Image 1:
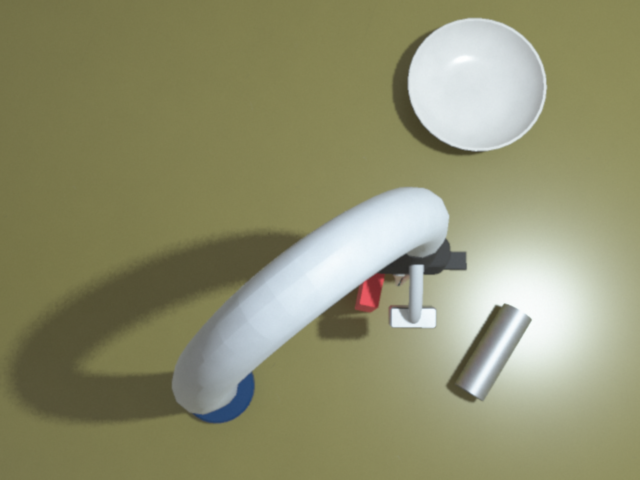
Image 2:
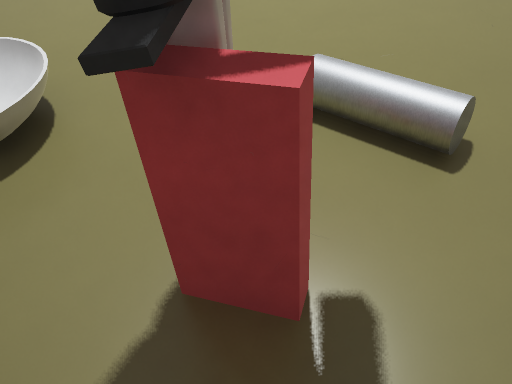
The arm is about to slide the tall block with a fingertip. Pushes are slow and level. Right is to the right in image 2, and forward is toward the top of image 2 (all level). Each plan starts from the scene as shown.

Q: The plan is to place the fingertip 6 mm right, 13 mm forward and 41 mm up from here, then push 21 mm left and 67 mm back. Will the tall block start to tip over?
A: Yes

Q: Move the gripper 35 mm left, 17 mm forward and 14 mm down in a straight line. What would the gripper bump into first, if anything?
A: Nothing

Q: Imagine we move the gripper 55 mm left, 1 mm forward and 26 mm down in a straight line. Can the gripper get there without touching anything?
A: No.
